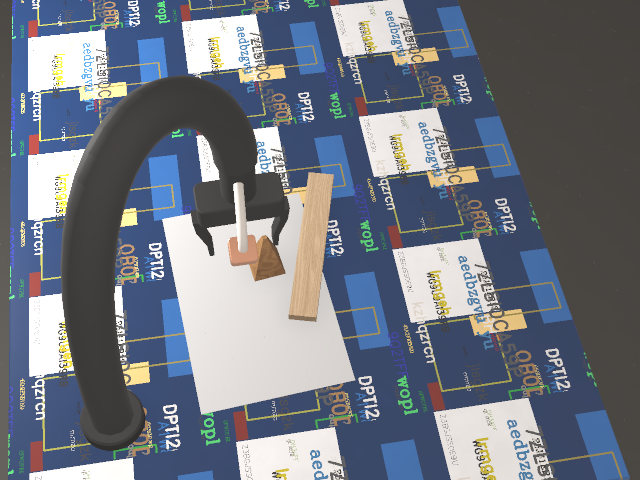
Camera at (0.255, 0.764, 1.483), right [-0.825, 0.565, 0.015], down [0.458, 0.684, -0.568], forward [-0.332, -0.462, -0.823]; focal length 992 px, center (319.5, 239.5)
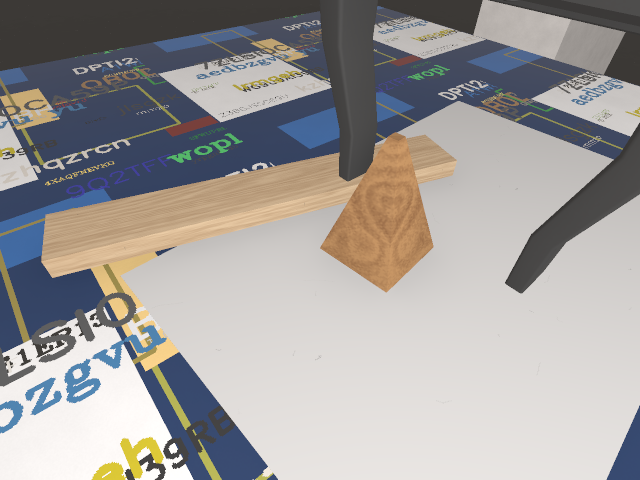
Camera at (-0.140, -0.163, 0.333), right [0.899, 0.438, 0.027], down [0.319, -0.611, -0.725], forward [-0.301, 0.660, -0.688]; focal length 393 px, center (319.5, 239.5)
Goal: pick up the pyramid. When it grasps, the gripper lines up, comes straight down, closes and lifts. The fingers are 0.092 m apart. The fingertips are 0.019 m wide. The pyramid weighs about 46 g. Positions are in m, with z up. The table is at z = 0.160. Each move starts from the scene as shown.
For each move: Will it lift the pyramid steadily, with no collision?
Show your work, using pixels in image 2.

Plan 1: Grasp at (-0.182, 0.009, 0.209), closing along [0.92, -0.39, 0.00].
Open fingertips: (326, 151) and (455, 230)
Their height above the table: 0.049 m
Way in: clear.
The fingers overlap it by 0.028 m from their tips.
Width at the pads: 0.023 m
Once gripped, the pads press on it about 15° from head-on.
Weight: about 46 g
Center of mass: (381, 221), 0.003 m horizontally from the middle of where it's gripped
The pads can hold that.
Answer: Yes

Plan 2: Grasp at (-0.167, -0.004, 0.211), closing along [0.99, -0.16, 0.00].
Open fingertips: (329, 172) and (496, 243)
Their height above the table: 0.051 m
Way in: clear.
The fingers overlap it by 0.022 m from their tips.
Width at the pads: 0.021 m
Once gripped, the pads press on it about 15° from head-on.
Weight: about 46 g
Center of mass: (381, 221), 0.008 m horizontally from the middle of where it's gripped
The pads can hold that.
Answer: Yes

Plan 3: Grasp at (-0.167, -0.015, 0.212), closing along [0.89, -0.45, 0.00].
Open fingertips: (337, 172) and (478, 274)
Their height above the table: 0.052 m
Way in: clear.
The fingers overlap it by 0.009 m from their tips.
They meet a corner or a slope.
That's too steep for friction to hold.
Answer: No

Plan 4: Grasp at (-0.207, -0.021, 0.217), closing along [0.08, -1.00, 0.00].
Open fingertips: (275, 252) and (347, 147)
Their height above the table: 0.057 m
Way in: clear.
Between the pads: nothing. They close 0.008 m to the side of it.
Answer: No

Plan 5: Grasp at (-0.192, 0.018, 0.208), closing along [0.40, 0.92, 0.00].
Open fingertips: (307, 207) and (422, 148)
Their height above the table: 0.048 m
Way in: clear.
The fingers overlap it by 0.029 m from their tips.
Width at the pads: 0.023 m
Once gripped, the pads press on it about 20° from head-on.
Weight: about 46 g
Center of mass: (381, 221), 0.007 m horizontally from the middle of where it's gripped
The pads can hold that.
Answer: Yes

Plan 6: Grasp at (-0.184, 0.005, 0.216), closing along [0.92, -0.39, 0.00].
Open fingertips: (320, 143) and (453, 223)
Their height above the table: 0.056 m
Way in: clear.
The fingers overlap it by 0.021 m from their tips.
Width at the pads: 0.018 m
Once gripped, the pads press on it about 15° from head-on.
Weight: about 46 g
Center of mass: (381, 221), 0.005 m horizontally from the middle of where it's gripped
The pads can hold that.
Answer: Yes

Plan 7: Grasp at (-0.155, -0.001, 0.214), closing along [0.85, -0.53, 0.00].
Open fingertips: (372, 159) and (506, 262)
Their height above the table: 0.054 m
Way in: clear.
The fingers overlap it by 0.023 m from their tips.
Width at the pads: 0.020 m
Once gripped, the pads press on it about 15° from head-on.
Weight: about 46 g
Center of mass: (381, 221), 0.001 m horizontally from the middle of where it's gripped
The pads can hold that.
Answer: Yes

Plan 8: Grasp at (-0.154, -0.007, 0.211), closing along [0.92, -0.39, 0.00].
Open fingertips: (360, 175) and (515, 271)
Their height above the table: 0.051 m
Way in: clear.
The fingers overlap it by 0.026 m from their tips.
Width at the pads: 0.022 m
Once gripped, the pads press on it about 20° from head-on.
Weight: about 46 g
Center of mass: (381, 221), 0.005 m horizontally from the middle of where it's gripped
The pads can hold that.
Answer: Yes
